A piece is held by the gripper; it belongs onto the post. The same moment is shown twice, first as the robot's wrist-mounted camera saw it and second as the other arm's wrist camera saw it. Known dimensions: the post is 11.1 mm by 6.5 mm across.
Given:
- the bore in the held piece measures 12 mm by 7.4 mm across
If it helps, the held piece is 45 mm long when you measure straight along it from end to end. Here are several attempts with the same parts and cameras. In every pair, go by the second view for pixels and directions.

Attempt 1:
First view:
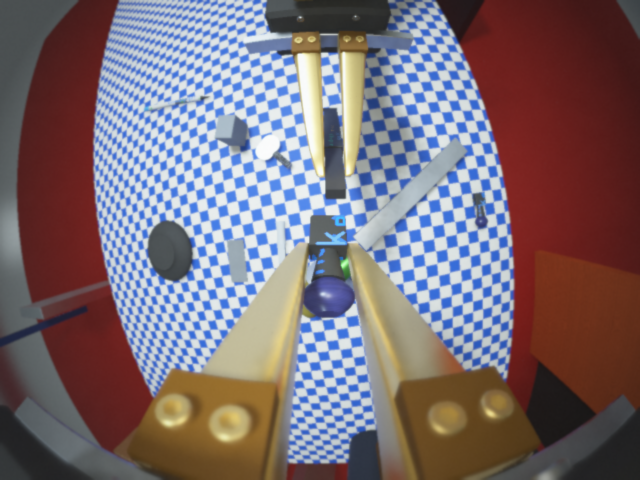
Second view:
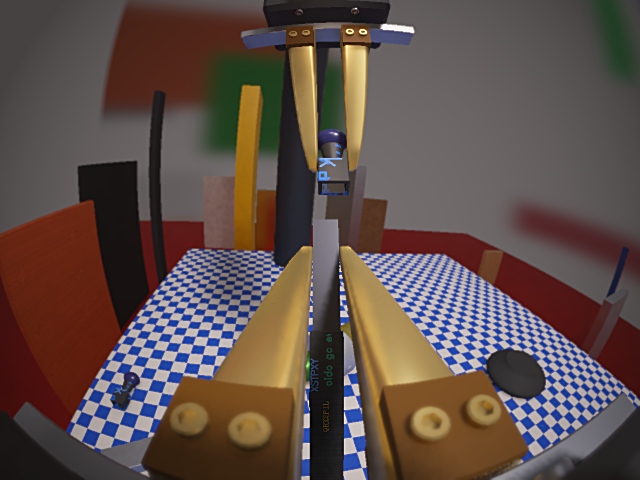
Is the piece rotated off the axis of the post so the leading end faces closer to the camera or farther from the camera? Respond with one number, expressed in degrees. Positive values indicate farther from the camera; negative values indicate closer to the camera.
-5.5
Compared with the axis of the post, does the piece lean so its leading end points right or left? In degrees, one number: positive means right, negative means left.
0.0

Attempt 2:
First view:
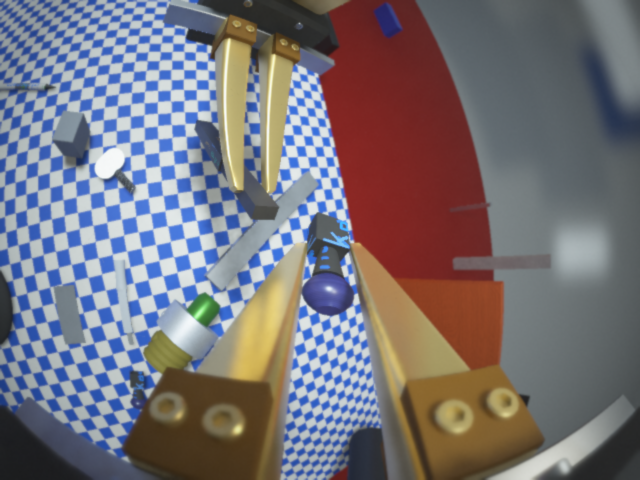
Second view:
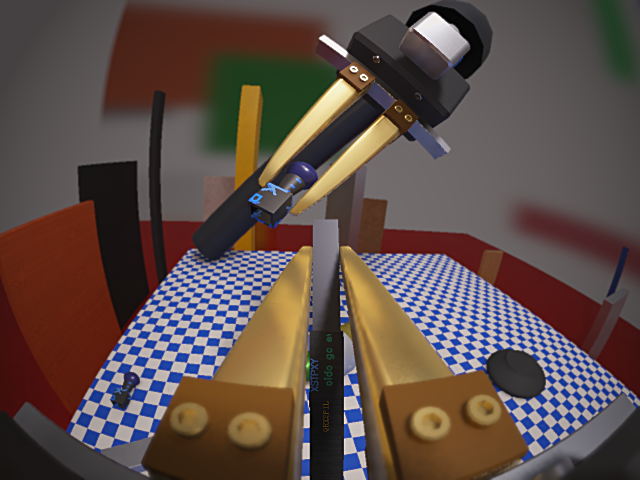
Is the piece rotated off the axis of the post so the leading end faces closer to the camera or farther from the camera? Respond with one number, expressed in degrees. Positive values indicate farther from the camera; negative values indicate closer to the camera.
-13.7
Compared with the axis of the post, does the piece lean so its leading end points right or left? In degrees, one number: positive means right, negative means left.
-30.8

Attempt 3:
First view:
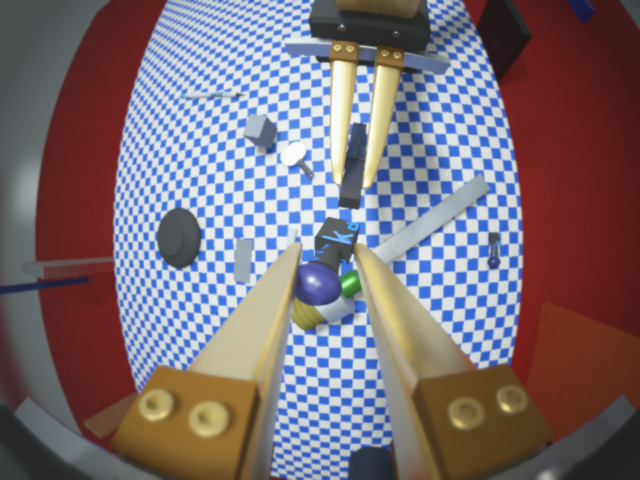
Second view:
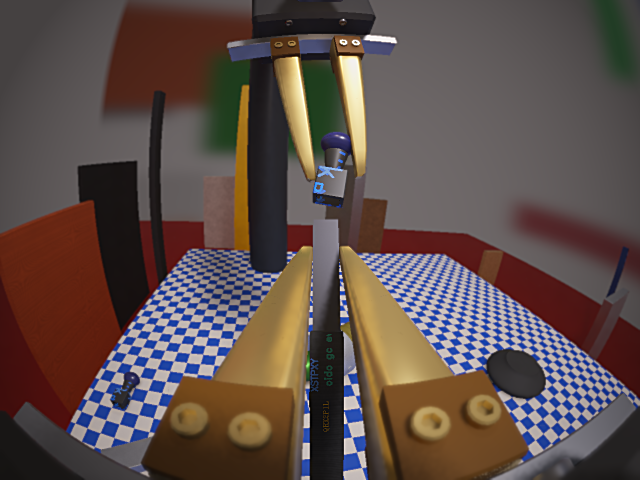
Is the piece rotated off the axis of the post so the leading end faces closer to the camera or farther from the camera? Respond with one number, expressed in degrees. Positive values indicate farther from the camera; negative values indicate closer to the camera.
+4.3
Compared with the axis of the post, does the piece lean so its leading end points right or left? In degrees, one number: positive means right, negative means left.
-10.0

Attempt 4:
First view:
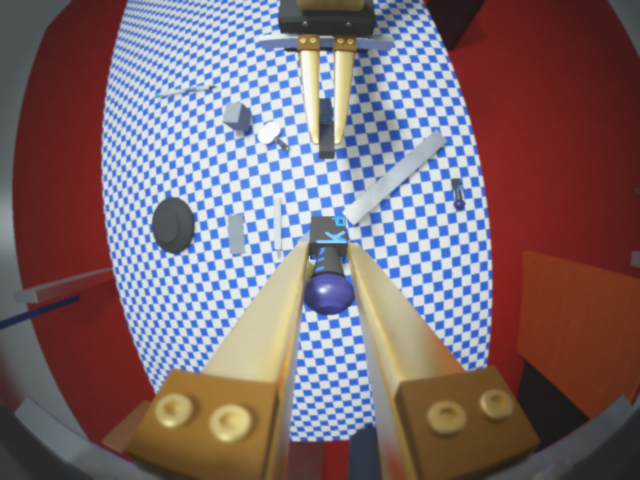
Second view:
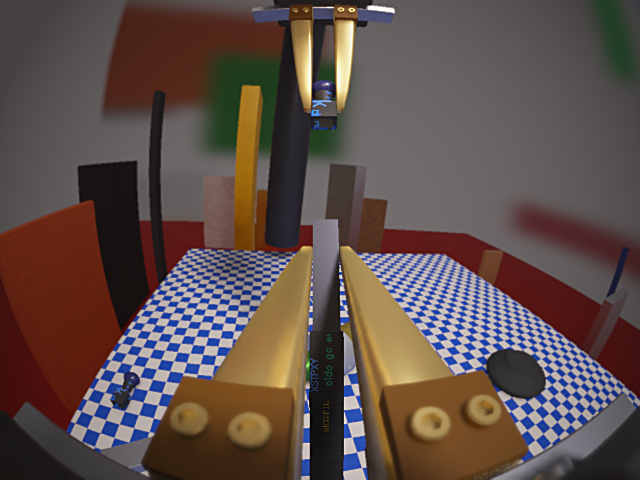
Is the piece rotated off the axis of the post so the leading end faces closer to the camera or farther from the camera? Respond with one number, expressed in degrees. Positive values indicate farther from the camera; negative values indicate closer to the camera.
0.0
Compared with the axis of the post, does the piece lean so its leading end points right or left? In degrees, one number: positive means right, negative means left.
0.0

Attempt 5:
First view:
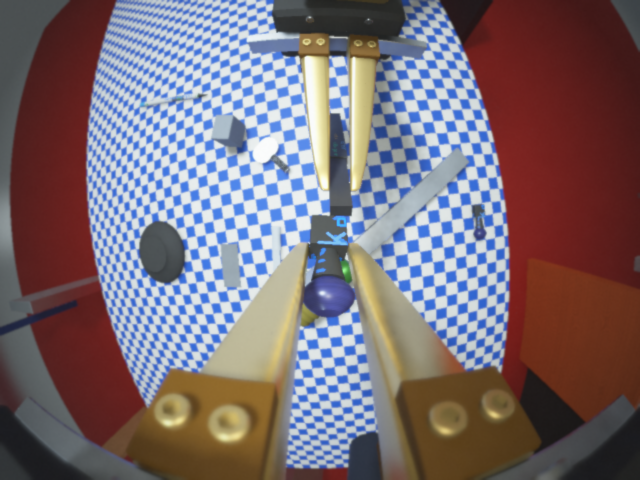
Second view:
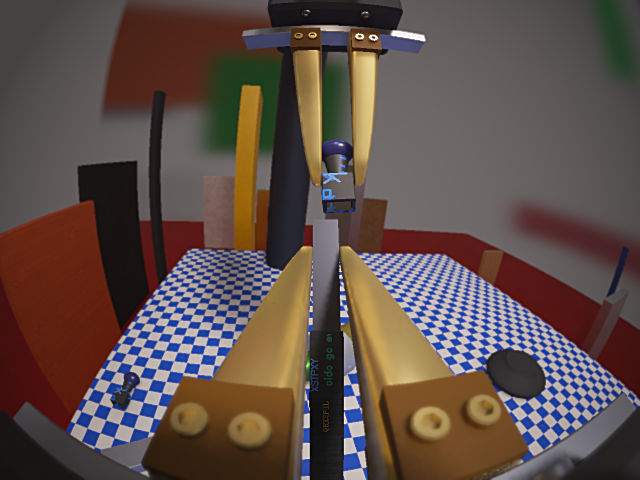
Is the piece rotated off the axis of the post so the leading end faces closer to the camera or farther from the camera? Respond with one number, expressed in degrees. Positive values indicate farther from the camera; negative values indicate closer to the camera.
-3.9
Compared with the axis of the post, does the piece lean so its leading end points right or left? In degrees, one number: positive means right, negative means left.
+0.2

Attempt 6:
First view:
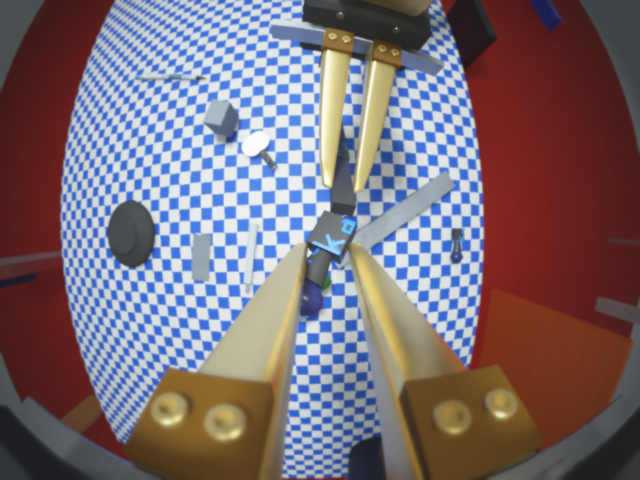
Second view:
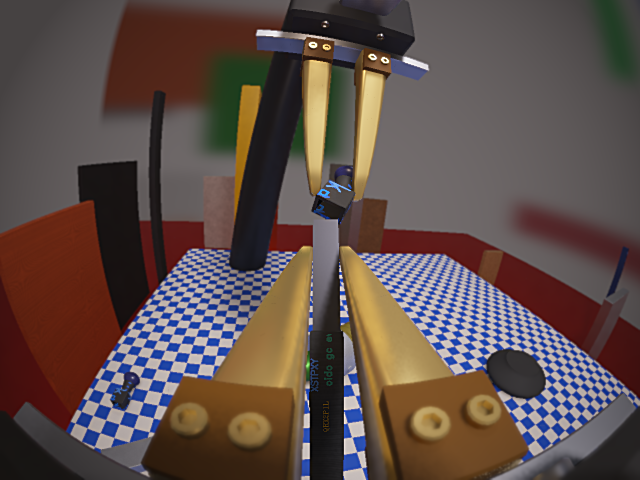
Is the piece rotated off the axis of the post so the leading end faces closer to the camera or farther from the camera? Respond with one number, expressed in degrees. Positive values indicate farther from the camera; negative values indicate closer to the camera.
-28.0
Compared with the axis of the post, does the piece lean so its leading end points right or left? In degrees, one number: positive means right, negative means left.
-21.5
